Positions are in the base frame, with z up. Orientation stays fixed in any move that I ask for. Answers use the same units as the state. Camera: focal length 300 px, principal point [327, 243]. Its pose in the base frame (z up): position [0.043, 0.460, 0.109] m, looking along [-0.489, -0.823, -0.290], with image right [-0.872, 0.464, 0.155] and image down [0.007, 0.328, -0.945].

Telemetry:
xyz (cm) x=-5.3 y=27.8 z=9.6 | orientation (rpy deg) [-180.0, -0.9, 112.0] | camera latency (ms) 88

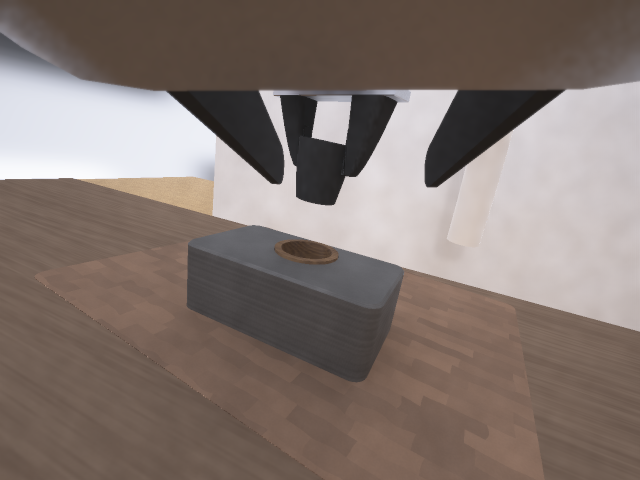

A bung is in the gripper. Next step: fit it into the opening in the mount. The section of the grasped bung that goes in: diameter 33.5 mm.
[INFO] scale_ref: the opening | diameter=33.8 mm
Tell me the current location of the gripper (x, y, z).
x=-5.3 y=27.8 z=9.6
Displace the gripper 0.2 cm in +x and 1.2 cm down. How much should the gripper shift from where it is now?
x=0.2 y=0.0 z=-1.2
